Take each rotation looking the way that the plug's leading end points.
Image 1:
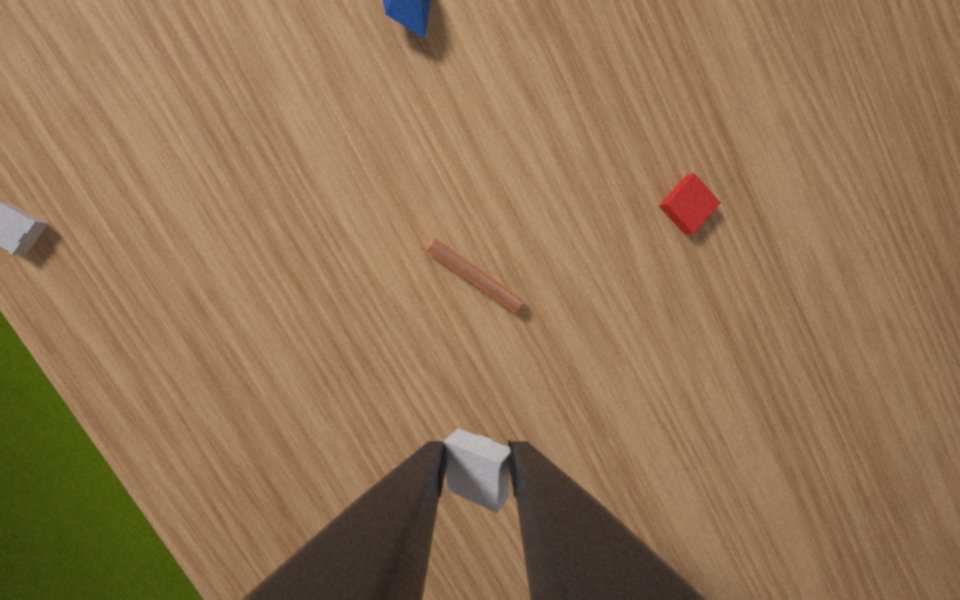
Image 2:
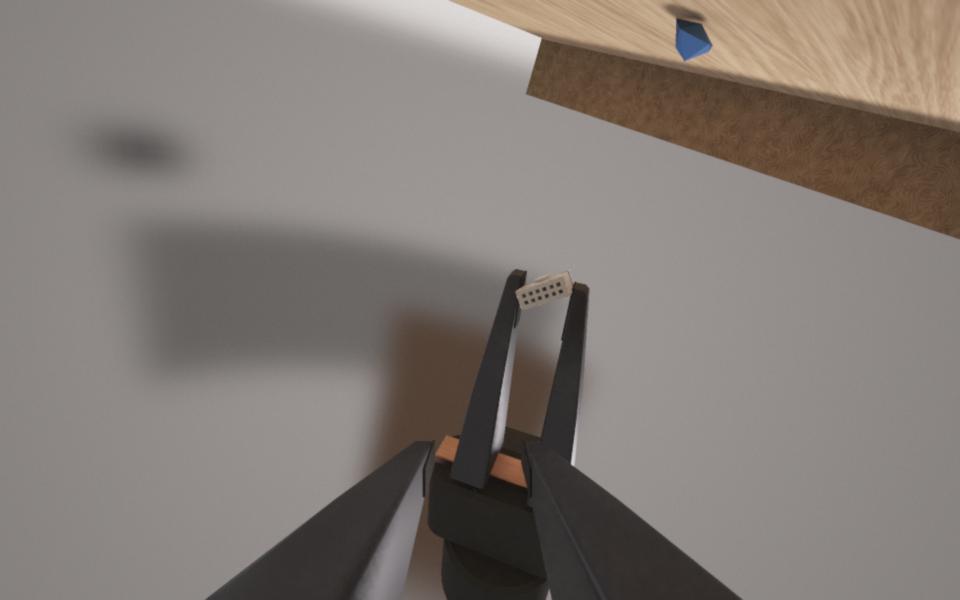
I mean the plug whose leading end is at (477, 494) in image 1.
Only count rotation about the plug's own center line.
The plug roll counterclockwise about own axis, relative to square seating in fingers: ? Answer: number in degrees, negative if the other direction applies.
-31

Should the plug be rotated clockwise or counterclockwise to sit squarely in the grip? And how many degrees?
31 deg counterclockwise
